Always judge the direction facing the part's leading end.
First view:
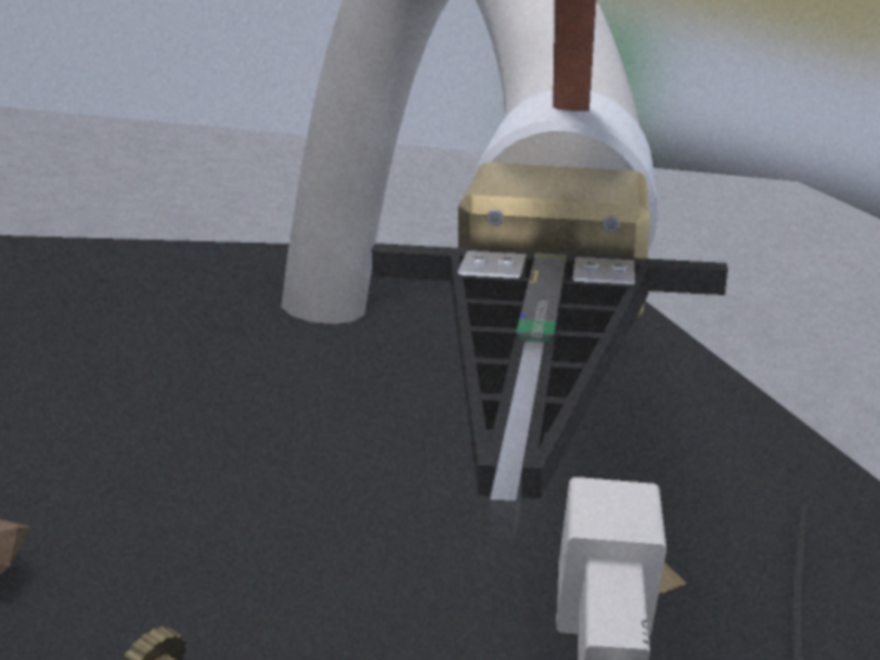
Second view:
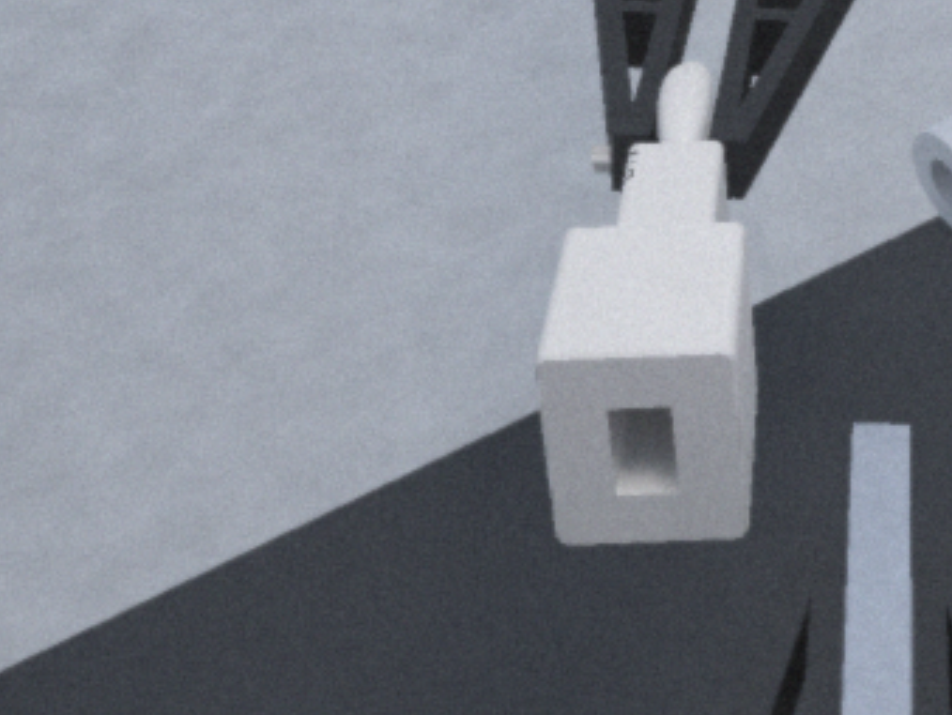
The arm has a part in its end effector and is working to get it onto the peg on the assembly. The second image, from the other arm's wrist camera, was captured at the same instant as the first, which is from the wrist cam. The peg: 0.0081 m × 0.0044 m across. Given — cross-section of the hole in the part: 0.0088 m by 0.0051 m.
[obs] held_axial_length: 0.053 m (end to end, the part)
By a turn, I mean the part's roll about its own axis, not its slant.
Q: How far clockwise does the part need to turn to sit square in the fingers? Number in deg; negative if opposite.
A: 5
